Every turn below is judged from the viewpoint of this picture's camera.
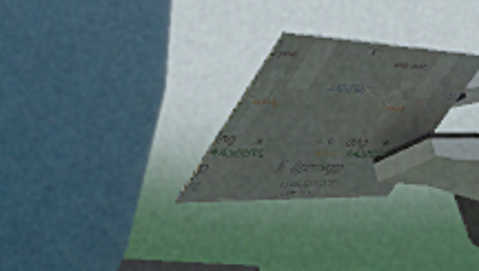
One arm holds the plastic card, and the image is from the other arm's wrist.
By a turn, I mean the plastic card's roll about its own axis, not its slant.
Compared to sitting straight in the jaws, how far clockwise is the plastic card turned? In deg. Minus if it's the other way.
-28
